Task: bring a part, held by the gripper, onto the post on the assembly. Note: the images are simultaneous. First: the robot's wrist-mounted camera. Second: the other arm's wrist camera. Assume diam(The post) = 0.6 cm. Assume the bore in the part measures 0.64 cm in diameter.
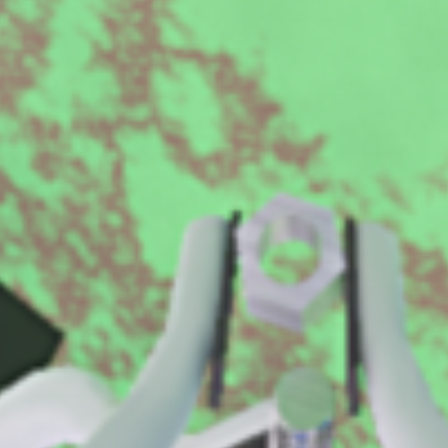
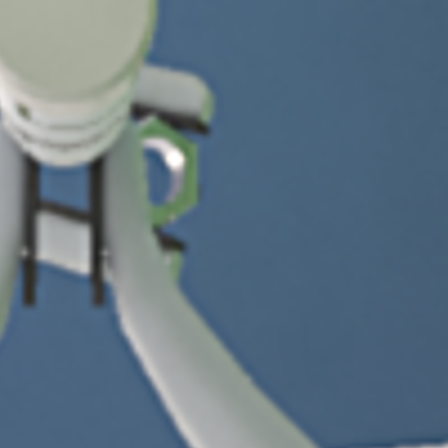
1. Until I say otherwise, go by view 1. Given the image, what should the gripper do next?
Swing the part's rear end 3 degrees to the right and 9 degrees further from the camera, pivoting on its leading end. Shift the part 2 mm to the right and 11 mm nearer to the camera. Then slide it straight on.
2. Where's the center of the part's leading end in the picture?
(291, 274)
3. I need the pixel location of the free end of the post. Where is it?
(304, 398)
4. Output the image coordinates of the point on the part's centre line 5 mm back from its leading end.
(289, 250)
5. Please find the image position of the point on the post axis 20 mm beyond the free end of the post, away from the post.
(312, 261)
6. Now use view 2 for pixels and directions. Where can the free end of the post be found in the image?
(64, 122)
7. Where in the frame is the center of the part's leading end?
(155, 171)
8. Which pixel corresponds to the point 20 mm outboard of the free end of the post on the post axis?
(64, 145)
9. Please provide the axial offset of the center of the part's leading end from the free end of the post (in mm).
1 mm
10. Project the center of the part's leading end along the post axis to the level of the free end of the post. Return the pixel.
(155, 170)
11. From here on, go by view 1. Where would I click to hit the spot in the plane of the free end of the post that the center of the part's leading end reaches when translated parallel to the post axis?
(291, 279)
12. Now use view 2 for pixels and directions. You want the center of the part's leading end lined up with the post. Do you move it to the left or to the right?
Left
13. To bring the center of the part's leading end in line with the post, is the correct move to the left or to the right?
Left
